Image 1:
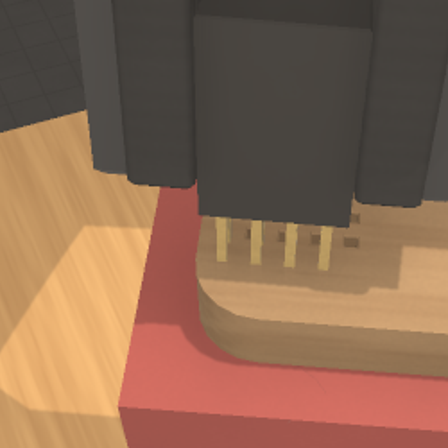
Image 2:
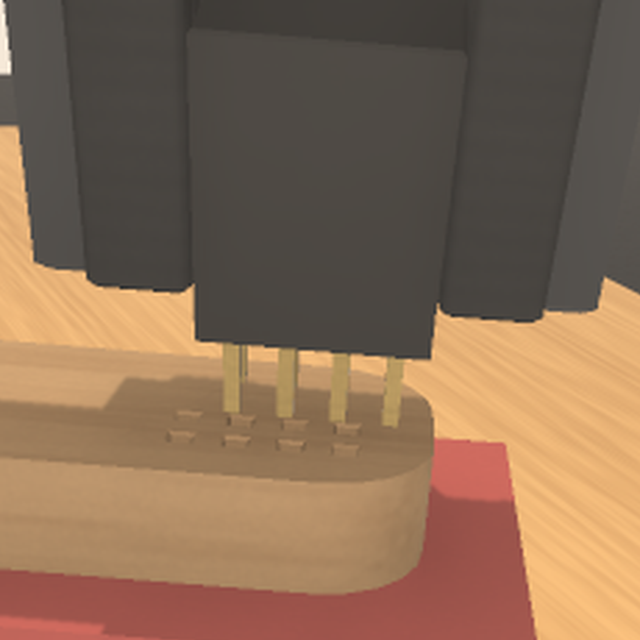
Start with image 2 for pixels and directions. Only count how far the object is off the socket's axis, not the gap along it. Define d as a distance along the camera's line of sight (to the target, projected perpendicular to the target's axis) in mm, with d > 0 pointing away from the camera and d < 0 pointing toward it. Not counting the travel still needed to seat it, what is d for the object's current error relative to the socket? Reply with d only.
7
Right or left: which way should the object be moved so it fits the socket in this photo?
left
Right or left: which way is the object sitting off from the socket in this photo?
right
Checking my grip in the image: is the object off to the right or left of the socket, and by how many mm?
Right, 4 mm
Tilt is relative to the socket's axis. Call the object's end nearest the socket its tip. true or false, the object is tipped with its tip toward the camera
false
